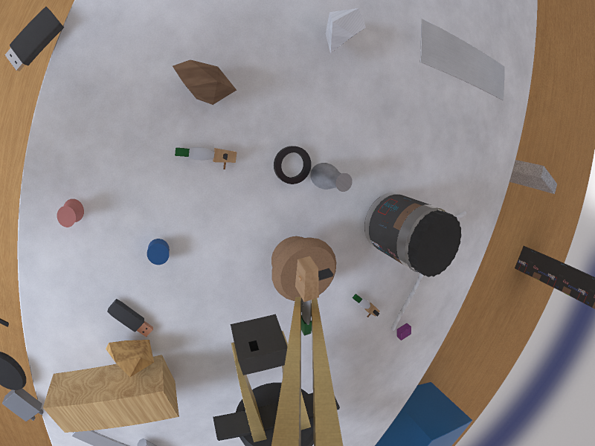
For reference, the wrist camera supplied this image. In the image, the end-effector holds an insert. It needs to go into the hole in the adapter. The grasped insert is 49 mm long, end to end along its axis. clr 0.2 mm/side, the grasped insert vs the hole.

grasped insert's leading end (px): (305, 330)
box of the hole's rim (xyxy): [248, 340, 259, 351]
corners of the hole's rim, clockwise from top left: (248, 342), (256, 340), (259, 350), (250, 351)
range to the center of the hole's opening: 16.3 cm
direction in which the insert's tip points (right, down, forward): [0.00, 0.84, 0.55]
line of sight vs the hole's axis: 35°
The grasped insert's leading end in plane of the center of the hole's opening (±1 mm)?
yes
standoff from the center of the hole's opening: 0.4 mm
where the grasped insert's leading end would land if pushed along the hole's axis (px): (305, 331)
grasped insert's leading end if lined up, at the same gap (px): (253, 345)
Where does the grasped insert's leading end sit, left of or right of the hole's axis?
right
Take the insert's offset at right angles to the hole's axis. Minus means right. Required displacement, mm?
28.2 mm
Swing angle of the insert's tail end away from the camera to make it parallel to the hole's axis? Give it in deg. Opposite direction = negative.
1
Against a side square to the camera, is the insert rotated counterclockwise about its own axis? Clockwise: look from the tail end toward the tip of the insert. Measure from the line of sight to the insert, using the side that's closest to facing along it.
yes
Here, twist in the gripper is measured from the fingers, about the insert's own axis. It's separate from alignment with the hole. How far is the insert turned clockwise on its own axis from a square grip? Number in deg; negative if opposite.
-23
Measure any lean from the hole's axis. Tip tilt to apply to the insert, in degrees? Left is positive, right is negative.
-2°
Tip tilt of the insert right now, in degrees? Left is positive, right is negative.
+2°
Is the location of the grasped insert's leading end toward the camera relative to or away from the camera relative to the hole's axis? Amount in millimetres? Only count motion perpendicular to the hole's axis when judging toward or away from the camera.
away, 5.9 mm
